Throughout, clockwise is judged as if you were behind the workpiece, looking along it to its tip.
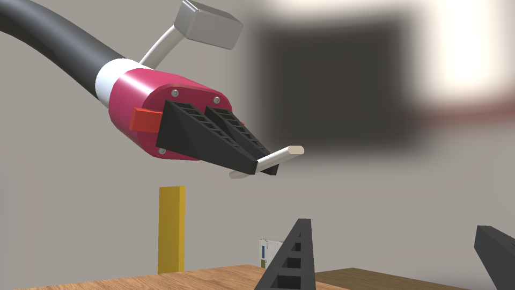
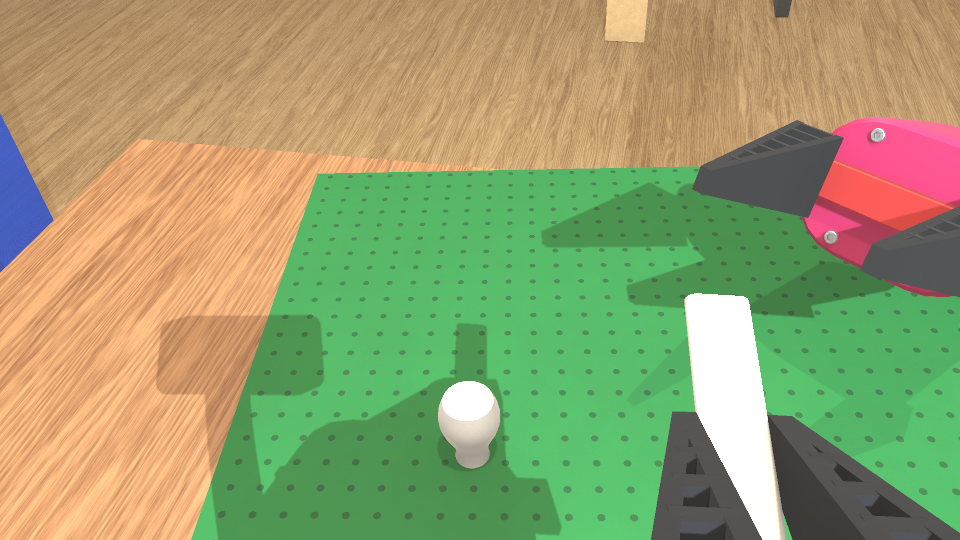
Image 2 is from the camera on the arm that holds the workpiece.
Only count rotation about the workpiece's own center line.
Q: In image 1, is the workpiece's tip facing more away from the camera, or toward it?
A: toward
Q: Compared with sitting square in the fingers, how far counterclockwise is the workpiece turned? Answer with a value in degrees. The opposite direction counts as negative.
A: -4
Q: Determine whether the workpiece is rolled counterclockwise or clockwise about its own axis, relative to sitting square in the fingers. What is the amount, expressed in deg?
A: clockwise, 4 degrees
